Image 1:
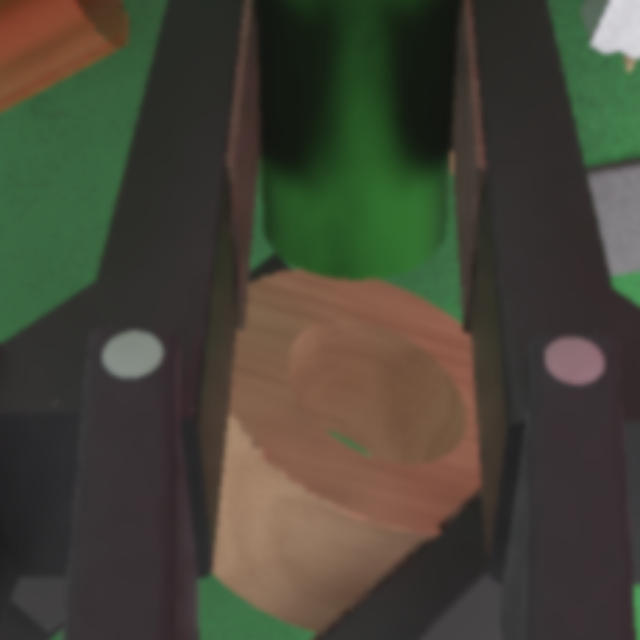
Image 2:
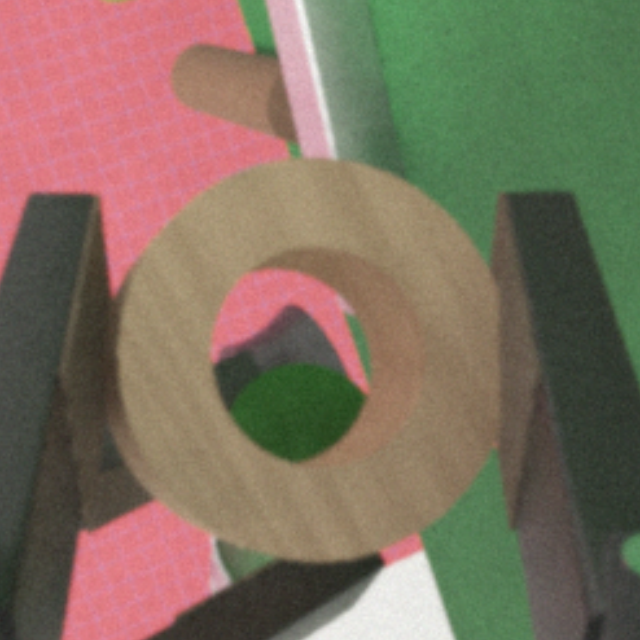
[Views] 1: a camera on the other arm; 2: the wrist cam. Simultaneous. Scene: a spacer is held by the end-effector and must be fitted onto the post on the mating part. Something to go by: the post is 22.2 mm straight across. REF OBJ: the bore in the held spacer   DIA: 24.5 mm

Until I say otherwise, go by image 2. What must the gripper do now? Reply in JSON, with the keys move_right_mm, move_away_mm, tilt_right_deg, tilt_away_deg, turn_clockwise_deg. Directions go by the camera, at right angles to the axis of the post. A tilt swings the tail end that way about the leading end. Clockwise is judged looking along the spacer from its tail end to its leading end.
{"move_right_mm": 5.1, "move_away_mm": 0.1, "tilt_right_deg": -13, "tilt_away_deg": 17, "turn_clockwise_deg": 0}
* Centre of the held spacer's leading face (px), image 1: [378, 388]
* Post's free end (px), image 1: [355, 222]
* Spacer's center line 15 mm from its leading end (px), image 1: [335, 466]
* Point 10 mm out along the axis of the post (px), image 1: [354, 287]
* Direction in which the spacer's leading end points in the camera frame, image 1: [0.37, -0.78, -0.50]
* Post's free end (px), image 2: [305, 435]
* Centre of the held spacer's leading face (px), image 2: [277, 367]
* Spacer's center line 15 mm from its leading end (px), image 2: [308, 359]
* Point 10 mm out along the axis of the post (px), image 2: [310, 411]
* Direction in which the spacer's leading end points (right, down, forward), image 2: [-0.21, 0.09, 0.97]
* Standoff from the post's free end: 2.33 cm
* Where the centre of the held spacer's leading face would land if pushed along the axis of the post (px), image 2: [269, 430]
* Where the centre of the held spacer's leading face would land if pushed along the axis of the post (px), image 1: [382, 242]
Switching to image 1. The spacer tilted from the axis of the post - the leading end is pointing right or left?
Right
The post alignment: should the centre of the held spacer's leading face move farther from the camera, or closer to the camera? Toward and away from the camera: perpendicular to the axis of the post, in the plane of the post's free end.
Farther
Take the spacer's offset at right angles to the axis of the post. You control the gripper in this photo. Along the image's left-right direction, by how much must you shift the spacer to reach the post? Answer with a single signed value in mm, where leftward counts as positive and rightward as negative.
+3.3 mm
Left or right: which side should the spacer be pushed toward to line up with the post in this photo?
left
